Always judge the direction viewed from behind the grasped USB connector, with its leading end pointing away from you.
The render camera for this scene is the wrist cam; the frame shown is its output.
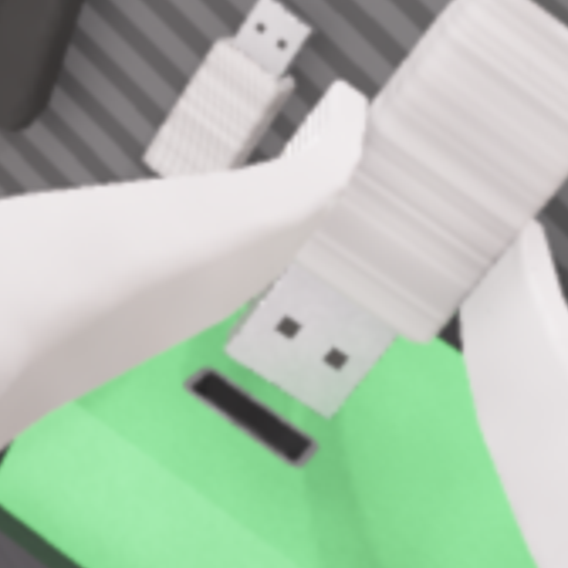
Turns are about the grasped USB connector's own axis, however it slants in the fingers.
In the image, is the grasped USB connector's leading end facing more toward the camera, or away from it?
Away
